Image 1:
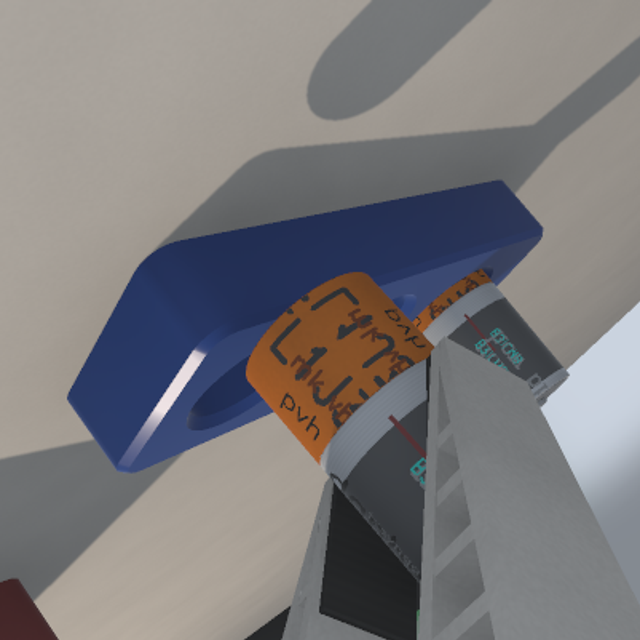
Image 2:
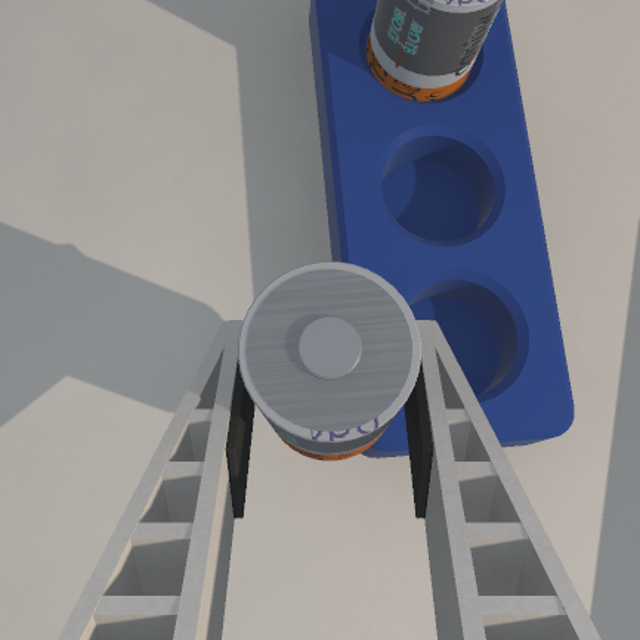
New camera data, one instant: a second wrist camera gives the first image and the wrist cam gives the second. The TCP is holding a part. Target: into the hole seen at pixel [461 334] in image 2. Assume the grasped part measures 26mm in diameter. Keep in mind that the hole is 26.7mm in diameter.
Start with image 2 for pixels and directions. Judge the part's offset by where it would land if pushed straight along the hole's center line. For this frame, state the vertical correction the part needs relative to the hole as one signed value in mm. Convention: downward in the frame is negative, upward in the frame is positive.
+15.1 mm
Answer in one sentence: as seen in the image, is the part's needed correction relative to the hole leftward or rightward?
Its needed correction is rightward.
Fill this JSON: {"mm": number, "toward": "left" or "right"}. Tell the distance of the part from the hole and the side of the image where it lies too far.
{"mm": 29.6, "toward": "left"}
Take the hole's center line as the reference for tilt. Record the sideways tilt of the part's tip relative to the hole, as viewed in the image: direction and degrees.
Right, 5°
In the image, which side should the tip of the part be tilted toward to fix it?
Left
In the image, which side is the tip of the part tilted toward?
Right
